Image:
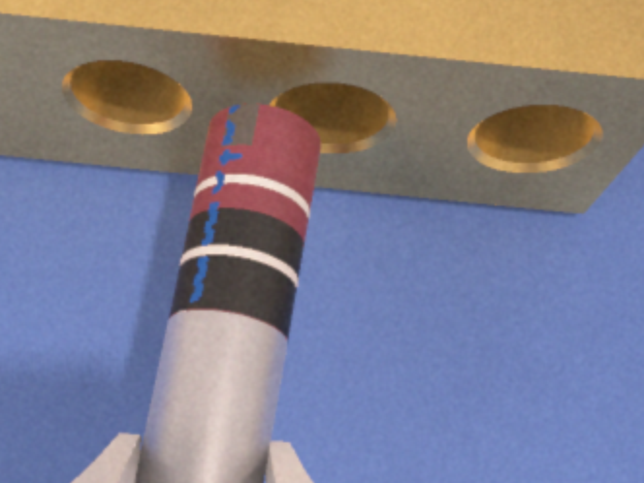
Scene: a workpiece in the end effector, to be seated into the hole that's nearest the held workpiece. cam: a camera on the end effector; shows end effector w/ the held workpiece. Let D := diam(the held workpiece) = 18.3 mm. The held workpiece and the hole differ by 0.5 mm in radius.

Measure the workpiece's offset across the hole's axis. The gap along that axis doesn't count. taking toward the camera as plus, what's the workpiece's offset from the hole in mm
+5.4 mm
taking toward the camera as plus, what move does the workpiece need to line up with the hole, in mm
-5.4 mm
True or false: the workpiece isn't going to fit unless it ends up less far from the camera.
False
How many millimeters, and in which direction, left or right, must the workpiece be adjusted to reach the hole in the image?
10.5 mm, right
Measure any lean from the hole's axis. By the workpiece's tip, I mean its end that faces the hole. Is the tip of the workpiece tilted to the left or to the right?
The tip is tilted to the right.
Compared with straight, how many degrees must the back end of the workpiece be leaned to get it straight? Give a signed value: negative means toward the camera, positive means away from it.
+2°
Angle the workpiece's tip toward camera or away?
toward
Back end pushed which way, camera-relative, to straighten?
Away from the camera.
